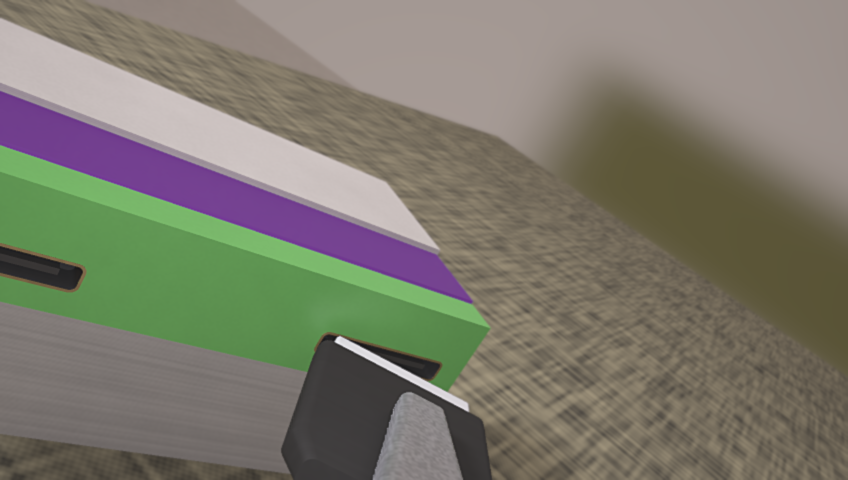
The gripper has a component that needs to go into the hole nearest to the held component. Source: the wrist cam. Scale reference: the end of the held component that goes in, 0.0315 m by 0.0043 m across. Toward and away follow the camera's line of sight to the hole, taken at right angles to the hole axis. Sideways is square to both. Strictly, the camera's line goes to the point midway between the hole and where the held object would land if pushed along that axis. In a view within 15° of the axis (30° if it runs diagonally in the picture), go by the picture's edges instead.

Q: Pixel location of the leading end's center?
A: (400, 377)
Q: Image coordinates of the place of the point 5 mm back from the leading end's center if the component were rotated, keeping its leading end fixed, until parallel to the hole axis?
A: (408, 393)
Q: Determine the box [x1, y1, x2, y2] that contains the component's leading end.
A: [328, 334, 469, 419]
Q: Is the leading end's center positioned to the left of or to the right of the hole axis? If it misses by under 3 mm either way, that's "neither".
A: neither
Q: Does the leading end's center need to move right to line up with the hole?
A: no
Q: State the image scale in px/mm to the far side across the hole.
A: 3.2
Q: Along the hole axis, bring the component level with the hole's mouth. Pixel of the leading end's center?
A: (383, 348)
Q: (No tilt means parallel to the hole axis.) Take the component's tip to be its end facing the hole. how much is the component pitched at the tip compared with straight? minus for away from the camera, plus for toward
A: -24°
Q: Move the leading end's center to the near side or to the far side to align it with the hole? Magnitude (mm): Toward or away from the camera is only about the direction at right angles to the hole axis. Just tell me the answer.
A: 2 mm to the far side
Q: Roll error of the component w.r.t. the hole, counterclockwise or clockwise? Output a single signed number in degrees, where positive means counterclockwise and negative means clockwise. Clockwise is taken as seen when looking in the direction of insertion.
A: 0
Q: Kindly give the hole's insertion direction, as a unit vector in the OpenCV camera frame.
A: [-0.39, -0.49, 0.78]
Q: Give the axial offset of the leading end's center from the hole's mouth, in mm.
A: 10
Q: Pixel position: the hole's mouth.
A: (381, 358)
